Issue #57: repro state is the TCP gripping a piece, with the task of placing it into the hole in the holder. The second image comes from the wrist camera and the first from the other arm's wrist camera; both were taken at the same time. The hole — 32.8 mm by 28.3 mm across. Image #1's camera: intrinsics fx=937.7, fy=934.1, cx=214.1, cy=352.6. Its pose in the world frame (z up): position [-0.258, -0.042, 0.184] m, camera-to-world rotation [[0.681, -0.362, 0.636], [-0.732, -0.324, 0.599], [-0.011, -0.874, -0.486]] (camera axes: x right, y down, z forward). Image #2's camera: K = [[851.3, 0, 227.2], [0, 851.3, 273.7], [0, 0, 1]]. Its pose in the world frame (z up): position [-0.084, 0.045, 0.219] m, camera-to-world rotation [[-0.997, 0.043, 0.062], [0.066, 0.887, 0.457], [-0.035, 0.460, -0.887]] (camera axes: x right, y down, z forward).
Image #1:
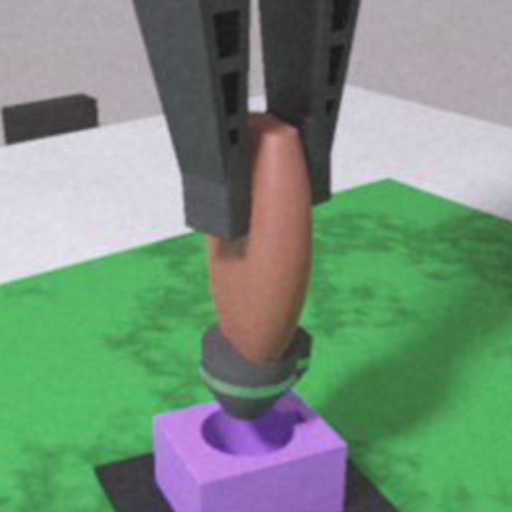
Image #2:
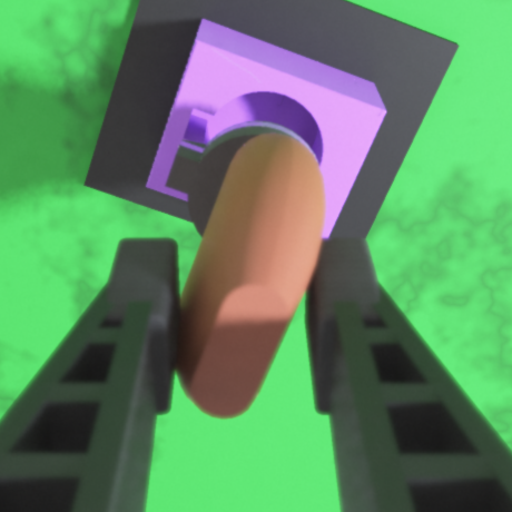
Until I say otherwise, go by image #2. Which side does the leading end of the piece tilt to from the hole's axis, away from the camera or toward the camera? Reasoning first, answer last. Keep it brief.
If it were straight, the piece would be seen about 20° from end-on
It's seen about 17° from end-on
Its tail end leans 20 - 17 = 3° toward the camera, so its leading end points away from the camera
Final answer: away
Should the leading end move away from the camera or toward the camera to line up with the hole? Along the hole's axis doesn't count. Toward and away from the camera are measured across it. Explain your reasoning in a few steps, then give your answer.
Image #2: leading end at (258, 167), hole at (262, 150)
Image #1: leading end at (245, 408), hole at (247, 429)
Let g be the gap along the axis, d the offset away from image #2's camera, and s the offset to the right in image #2
s ≈ -1.0 mm
In image #2 it looks 3.9 mm out along the axis: 0.33 g + 0.94 d + 0.01 s = 3.9
In image #1 it looks 6.3 mm out along the axis: 0.83 g + 0.38 d - 0.4 s = 6.3
Solving: g = 6.2 mm, d = 2.0 mm
Final answer: toward
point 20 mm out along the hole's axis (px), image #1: (248, 371)
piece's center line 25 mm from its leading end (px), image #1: (250, 334)
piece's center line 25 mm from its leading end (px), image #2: (254, 204)
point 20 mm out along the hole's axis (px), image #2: (263, 181)
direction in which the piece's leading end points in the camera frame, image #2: [0.07, -0.41, 0.91]
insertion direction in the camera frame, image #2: [0.04, -0.46, 0.89]
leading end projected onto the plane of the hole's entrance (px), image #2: (258, 158)
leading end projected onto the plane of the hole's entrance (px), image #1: (244, 425)
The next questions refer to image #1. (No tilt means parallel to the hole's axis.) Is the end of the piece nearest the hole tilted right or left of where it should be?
left
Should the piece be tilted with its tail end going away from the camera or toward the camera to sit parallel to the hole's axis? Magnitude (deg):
1 degree away
